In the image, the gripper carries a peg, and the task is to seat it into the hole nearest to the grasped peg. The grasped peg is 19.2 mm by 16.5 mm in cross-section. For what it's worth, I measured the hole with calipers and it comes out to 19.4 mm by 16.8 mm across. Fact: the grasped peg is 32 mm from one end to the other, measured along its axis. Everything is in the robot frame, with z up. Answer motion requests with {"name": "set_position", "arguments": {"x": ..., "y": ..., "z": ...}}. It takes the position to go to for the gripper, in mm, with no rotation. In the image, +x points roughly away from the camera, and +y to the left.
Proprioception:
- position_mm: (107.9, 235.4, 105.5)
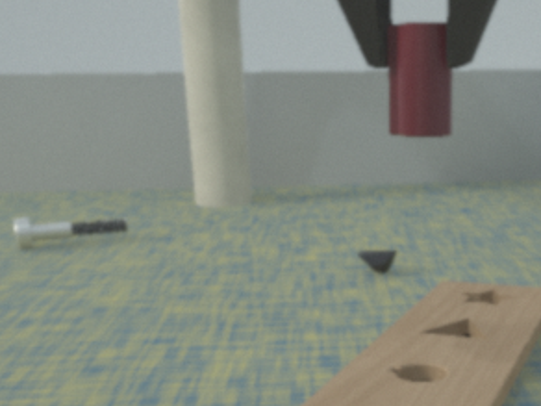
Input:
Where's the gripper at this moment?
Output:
(107.9, 235.4, 105.5)
